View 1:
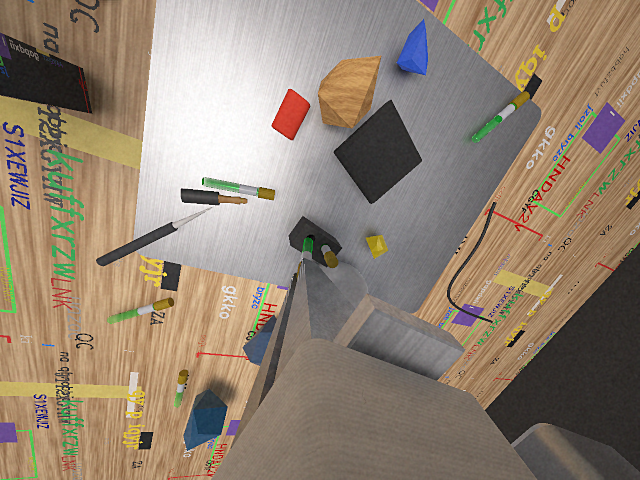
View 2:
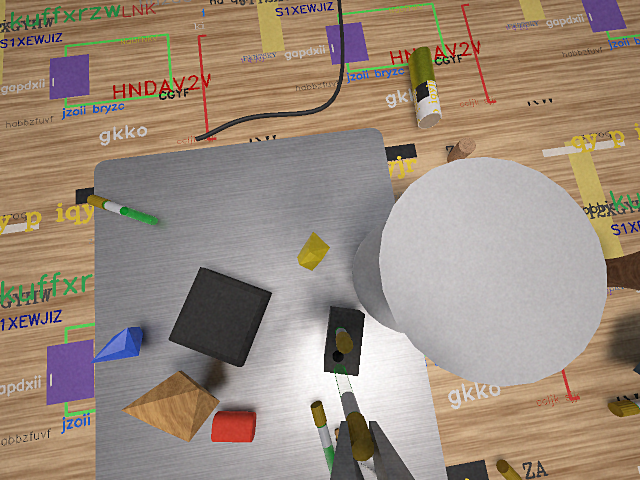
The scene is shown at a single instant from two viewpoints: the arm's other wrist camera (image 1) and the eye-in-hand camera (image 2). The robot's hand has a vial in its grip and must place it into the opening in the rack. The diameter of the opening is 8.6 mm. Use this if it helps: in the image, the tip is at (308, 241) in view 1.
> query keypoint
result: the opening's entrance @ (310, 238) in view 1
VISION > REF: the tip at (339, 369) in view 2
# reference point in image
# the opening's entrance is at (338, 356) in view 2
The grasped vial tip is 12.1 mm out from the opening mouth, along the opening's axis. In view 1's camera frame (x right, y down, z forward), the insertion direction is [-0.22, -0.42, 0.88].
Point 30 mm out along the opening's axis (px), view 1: (316, 251)
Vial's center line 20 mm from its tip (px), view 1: (307, 250)
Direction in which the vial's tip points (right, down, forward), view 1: [-0.04, -0.43, 0.90]
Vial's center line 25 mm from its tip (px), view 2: (346, 392)
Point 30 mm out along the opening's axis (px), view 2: (341, 372)
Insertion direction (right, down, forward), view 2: [-0.01, 0.13, 0.99]
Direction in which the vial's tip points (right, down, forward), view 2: [-0.11, -0.03, 0.99]
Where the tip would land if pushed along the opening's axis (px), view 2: (338, 362)
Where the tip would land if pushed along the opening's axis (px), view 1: (306, 236)

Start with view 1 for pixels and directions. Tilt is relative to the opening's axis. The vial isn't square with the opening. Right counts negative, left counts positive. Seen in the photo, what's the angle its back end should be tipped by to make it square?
-10.0°

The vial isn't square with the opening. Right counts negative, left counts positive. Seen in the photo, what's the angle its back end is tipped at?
10.0°

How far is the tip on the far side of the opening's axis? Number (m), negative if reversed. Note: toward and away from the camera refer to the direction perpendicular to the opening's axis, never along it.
-0.0034

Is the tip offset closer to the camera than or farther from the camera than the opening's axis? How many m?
0.0034 m closer

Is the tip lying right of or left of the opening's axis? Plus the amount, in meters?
0.0030 m left

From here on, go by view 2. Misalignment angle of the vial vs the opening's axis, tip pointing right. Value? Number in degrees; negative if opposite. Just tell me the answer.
-3.9

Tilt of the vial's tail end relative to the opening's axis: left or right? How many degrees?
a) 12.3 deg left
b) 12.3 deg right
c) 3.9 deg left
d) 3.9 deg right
d
